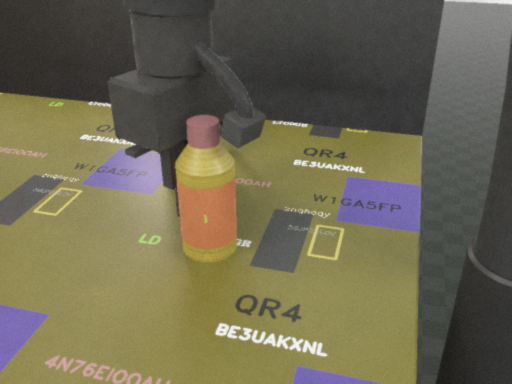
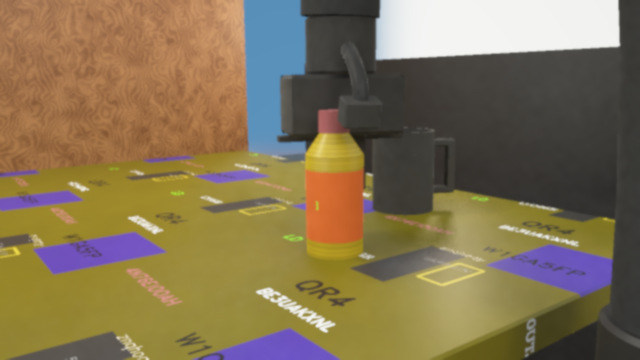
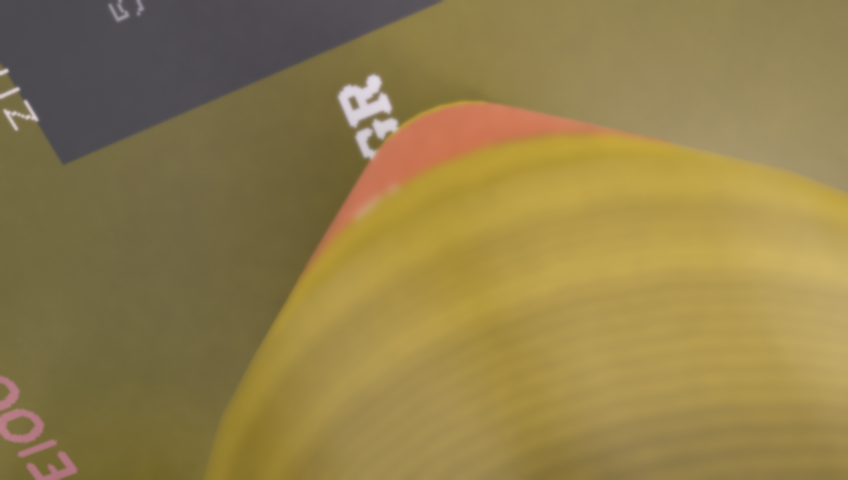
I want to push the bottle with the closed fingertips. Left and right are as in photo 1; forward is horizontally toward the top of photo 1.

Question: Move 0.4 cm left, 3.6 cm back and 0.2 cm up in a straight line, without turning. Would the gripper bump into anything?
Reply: Yes.
